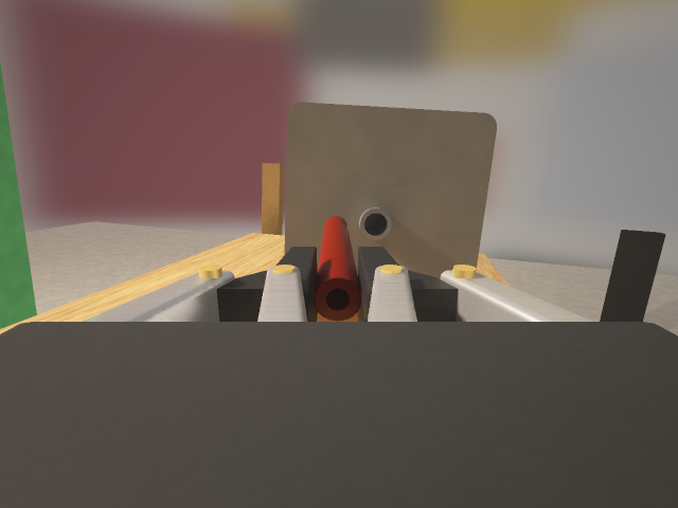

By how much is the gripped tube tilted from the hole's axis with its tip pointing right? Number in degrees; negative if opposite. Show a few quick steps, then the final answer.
Tip at (336, 227)
50 mm back along its center line: (336, 249)
If it were straight, that would be at (336, 247)
The difference has a component of 0.1 px right
At about 2.58 px/mm, that's 0.1 / 2.58 = 0.0 mm
Its tail end leans asin(0.0 / 50) = 0° that way
=> 0

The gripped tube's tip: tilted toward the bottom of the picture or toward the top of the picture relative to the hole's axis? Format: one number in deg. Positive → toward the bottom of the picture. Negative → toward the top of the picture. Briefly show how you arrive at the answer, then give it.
Tip at (336, 227)
50 mm back along its center line: (336, 249)
If it were straight, that would be at (336, 247)
The difference has a component of 1.7 px toward the bottom of the picture
At about 2.52 px/mm, that's 1.7 / 2.52 = 0.7 mm
Its tail end leans asin(0.7 / 50) = 1° that way, so its tip points toward the top of the picture
=> -1

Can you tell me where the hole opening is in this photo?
(375, 224)

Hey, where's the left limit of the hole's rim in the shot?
(364, 224)

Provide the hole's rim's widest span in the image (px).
23 px

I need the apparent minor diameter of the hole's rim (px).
22 px

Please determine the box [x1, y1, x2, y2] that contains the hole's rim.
[364, 213, 387, 235]

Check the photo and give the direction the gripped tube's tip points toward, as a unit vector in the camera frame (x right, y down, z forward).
[-0.01, -0.25, 0.97]

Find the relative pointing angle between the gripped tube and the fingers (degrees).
1°

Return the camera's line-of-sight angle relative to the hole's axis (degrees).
11°

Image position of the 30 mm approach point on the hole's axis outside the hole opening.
(382, 234)

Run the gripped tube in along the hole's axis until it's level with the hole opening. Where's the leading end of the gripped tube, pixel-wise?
(336, 225)
